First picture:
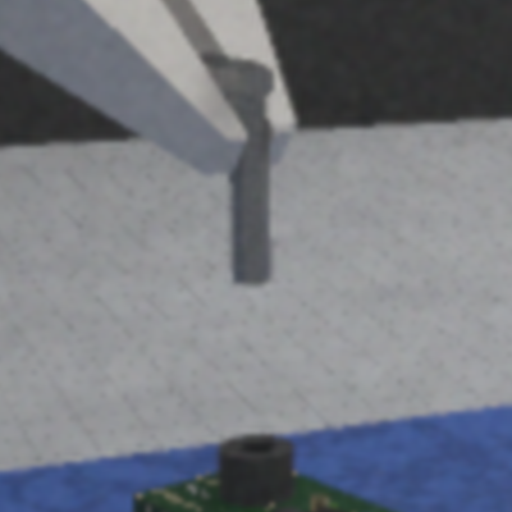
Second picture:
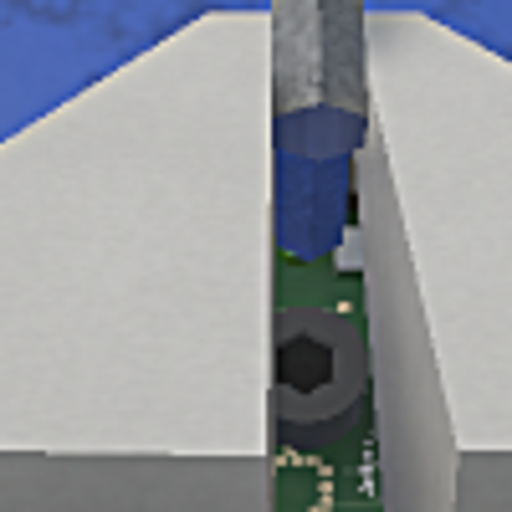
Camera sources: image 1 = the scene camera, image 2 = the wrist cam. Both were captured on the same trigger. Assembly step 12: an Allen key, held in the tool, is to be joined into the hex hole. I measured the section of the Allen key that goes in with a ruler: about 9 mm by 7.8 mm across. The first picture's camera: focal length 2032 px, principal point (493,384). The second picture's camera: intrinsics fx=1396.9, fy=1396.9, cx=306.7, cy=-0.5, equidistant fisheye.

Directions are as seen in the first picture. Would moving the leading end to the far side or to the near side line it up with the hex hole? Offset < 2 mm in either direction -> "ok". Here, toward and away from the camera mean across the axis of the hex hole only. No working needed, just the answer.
ok

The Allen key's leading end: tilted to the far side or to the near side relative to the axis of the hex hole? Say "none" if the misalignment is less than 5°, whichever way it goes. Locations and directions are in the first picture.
none

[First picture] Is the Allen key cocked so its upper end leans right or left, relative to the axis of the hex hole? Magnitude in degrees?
0°
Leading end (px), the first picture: (252,282)
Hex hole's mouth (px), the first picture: (255,446)
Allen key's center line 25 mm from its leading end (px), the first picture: (249,174)
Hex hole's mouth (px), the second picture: (304,362)
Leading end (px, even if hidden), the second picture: (308,229)
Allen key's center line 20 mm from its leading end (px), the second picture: (311,138)
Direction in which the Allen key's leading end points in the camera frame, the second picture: [-0.01, 0.62, 0.79]
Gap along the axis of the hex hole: 0.0397 m
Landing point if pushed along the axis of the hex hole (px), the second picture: (304,362)
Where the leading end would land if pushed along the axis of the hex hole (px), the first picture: (255,446)
